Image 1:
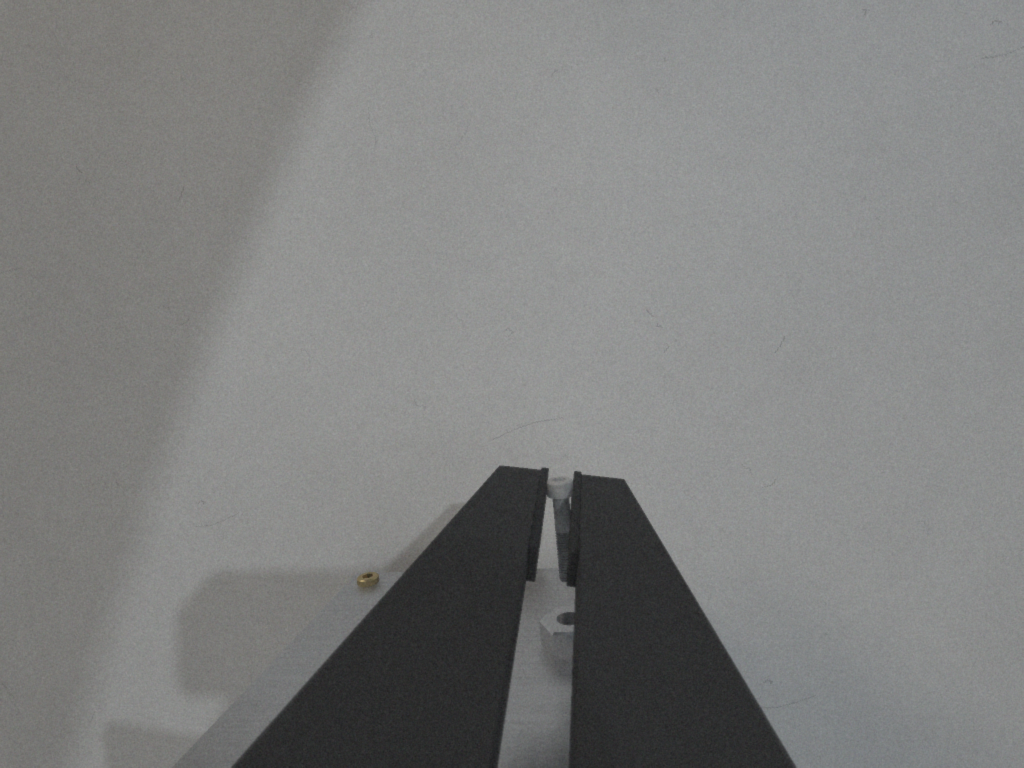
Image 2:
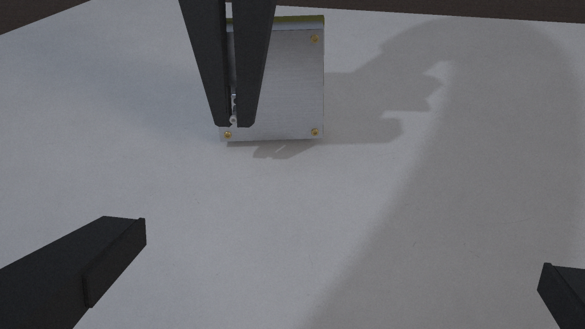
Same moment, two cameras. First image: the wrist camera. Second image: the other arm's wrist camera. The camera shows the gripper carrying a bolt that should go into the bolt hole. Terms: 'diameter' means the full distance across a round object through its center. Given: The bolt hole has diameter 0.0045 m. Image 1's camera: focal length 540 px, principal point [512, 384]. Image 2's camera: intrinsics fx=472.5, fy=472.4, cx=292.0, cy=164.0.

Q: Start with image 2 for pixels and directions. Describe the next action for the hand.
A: It's lined up and straight, so push it straight in.

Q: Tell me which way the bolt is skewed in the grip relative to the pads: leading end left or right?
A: left
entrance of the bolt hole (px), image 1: [569, 618]
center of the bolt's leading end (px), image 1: [567, 579]
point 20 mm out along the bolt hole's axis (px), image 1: [560, 507]
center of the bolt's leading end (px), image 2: [235, 106]
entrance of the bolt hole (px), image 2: [236, 101]
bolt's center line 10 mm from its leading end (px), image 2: [234, 114]
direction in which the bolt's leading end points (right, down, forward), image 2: [-0.03, -0.55, 0.84]
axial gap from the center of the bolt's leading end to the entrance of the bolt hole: 6.9 mm
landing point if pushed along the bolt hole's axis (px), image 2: [236, 101]
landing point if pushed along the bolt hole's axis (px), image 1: [570, 617]
